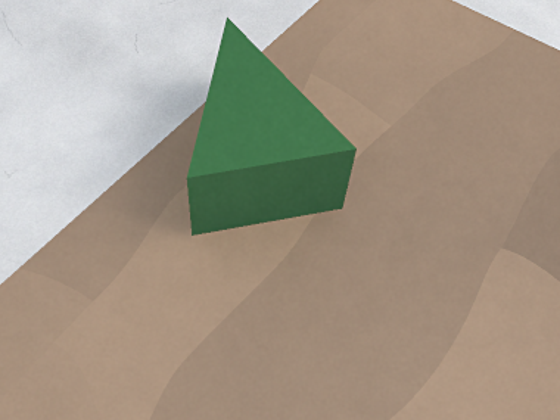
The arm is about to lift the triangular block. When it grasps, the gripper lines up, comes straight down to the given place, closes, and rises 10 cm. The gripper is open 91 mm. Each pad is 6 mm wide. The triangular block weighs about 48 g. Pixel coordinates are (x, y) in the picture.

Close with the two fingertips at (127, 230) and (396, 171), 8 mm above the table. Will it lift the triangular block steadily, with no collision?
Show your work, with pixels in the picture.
Way in: clear.
The fingers overlap it by 23 mm from their tips.
Width at the pads: 50 mm
Once gripped, the pads press on it about 10° from head-on.
Weight: about 48 g
Center of mass: (254, 141), 21 mm horizontally from the middle of where it's gripped
The pads can hold that.
Answer: Yes
